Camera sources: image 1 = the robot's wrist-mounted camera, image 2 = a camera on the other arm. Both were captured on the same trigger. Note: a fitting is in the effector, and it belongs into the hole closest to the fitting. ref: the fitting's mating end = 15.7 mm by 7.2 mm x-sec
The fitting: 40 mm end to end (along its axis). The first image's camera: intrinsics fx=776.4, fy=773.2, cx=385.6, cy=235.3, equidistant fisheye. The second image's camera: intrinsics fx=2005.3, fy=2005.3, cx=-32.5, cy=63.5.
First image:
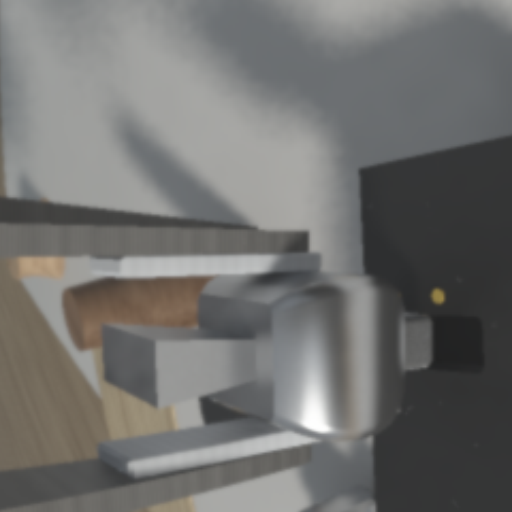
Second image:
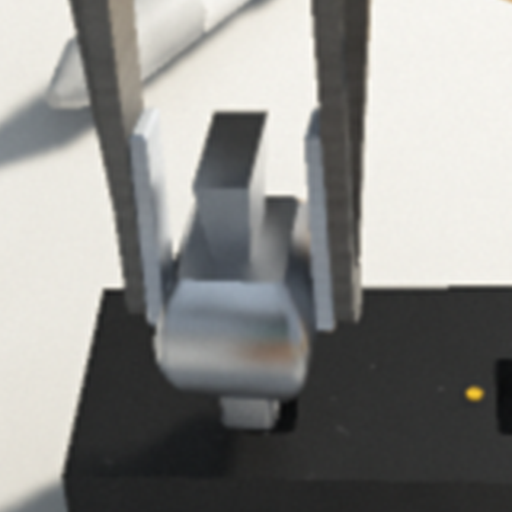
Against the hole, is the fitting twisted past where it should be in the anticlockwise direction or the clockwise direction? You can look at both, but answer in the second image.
clockwise
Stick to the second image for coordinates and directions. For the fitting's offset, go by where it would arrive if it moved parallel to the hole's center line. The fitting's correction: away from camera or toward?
Away from the camera.
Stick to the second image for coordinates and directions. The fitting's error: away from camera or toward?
Toward the camera.
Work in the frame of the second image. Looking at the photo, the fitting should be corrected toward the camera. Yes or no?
No
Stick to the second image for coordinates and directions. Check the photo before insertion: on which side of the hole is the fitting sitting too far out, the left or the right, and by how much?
The left, 2.0 mm
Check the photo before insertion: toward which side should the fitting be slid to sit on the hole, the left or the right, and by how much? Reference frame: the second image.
The right, 2.0 mm
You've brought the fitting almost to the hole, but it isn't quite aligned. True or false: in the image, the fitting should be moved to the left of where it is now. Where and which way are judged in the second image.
False
